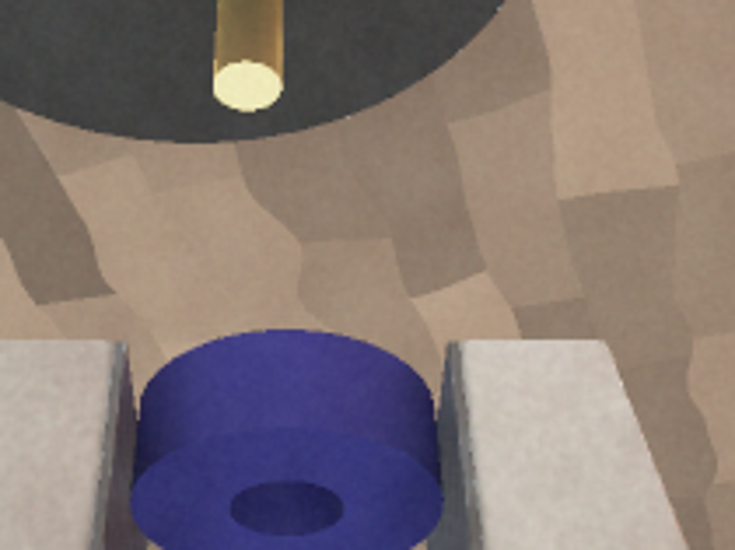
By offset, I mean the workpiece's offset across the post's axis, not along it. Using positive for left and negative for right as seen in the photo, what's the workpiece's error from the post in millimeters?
-3 mm

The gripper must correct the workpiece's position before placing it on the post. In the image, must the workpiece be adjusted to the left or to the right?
To the left

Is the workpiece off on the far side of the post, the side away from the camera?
No

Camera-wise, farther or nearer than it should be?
Nearer
